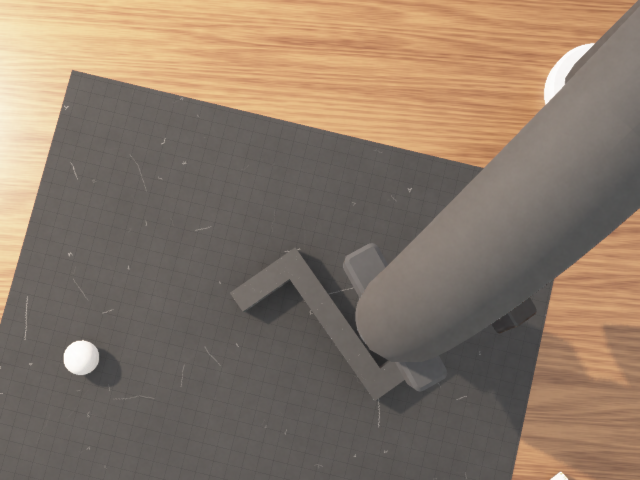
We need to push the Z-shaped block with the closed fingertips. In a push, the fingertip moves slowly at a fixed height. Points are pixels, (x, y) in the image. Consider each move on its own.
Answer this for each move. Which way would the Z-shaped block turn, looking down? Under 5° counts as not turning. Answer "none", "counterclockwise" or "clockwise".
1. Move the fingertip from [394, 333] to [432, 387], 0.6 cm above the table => clockwise
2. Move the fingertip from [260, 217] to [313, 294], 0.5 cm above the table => none
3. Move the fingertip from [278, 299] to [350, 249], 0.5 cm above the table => clockwise
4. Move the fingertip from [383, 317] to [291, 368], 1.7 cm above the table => clockwise
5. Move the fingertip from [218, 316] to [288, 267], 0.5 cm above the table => clockwise
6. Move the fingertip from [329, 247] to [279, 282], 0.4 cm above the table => counterclockwise
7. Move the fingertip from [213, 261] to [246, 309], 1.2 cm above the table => counterclockwise
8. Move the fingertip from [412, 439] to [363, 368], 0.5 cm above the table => none
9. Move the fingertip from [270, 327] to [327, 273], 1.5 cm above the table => clockwise
